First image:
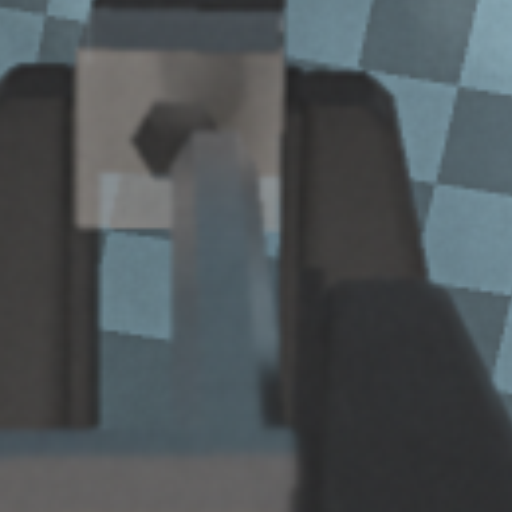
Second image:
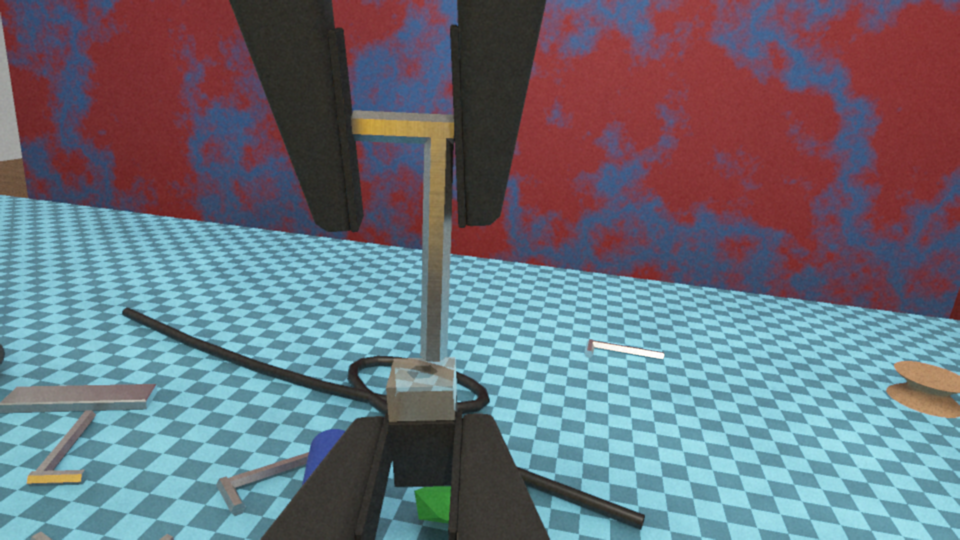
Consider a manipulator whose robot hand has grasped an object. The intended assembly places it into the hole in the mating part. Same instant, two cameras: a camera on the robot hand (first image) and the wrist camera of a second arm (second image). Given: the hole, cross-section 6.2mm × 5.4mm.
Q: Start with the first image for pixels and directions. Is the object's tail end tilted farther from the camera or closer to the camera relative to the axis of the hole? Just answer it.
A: Closer
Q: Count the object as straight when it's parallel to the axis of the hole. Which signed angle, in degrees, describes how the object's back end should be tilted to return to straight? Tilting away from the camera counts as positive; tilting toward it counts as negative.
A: +5°
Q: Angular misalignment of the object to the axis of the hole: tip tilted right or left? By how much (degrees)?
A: 3 degrees left
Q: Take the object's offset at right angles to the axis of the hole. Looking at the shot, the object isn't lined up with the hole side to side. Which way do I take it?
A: Left
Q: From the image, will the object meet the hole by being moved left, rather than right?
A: Yes
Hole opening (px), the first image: (177, 141)
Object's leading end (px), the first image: (214, 165)
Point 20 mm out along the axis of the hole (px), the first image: (154, 283)
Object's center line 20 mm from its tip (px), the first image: (220, 285)
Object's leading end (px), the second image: (433, 357)
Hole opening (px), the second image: (422, 371)
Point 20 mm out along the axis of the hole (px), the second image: (416, 279)
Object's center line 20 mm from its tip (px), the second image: (436, 260)
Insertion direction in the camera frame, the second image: [0.02, 0.94, 0.33]
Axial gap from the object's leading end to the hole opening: 3.2 mm
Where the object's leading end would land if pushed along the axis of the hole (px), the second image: (434, 371)
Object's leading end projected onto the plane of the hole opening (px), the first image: (216, 145)
